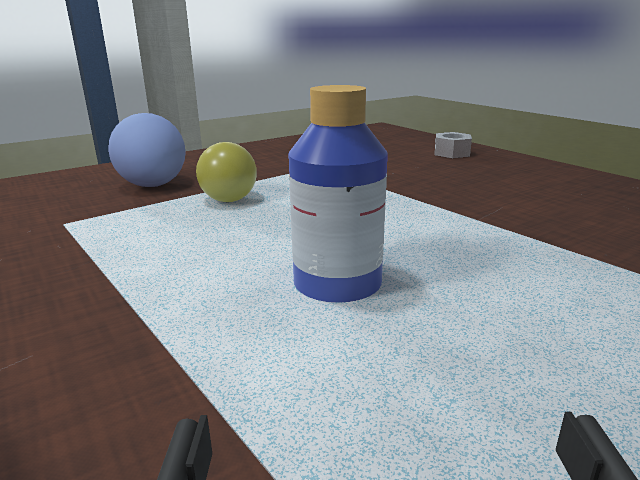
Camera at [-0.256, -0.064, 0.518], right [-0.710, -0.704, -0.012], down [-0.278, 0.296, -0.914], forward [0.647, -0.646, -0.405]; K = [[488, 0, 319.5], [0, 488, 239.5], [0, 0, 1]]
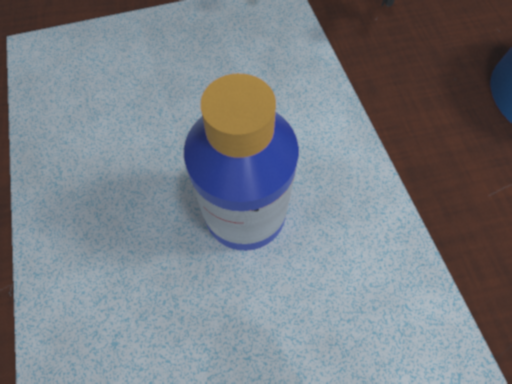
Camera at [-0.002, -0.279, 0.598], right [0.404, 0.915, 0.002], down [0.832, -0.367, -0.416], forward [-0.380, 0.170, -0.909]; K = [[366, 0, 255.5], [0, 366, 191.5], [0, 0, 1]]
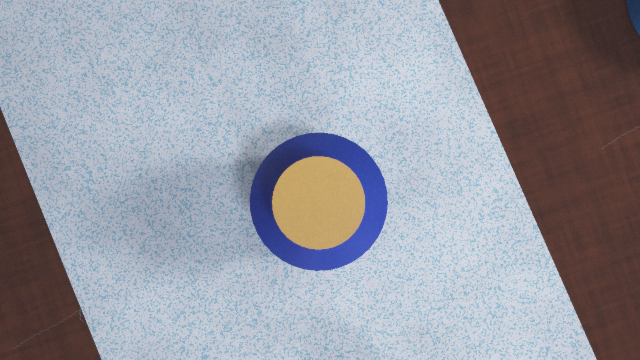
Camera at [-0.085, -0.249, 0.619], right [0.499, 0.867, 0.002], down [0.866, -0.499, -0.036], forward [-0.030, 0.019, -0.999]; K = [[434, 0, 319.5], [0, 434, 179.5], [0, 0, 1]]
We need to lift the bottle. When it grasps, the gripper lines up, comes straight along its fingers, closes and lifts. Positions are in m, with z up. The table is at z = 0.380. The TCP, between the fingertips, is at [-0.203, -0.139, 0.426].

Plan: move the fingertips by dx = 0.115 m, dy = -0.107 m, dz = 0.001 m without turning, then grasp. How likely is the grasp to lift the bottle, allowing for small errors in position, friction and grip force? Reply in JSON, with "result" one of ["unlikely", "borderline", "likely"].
{"result": "likely"}
